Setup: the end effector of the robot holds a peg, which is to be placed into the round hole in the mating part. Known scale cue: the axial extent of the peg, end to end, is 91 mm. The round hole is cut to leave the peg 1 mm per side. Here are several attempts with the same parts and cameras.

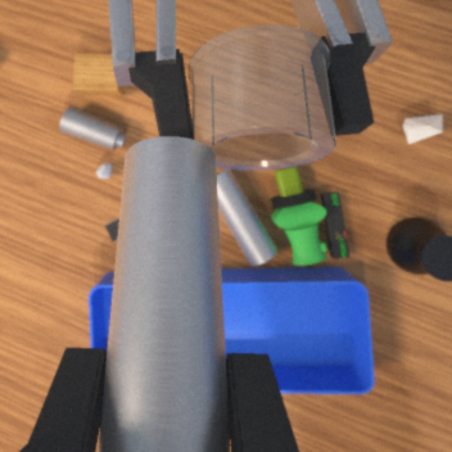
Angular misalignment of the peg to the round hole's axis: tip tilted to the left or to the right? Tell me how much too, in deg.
Left, 1°

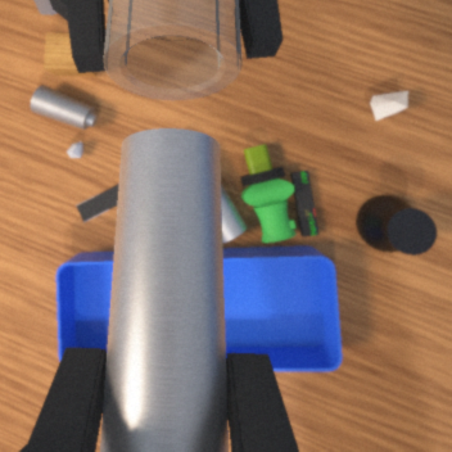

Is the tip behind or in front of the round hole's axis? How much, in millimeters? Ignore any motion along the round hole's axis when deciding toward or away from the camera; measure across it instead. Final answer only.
0.0 mm

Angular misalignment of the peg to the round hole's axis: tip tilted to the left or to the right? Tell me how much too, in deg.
0°
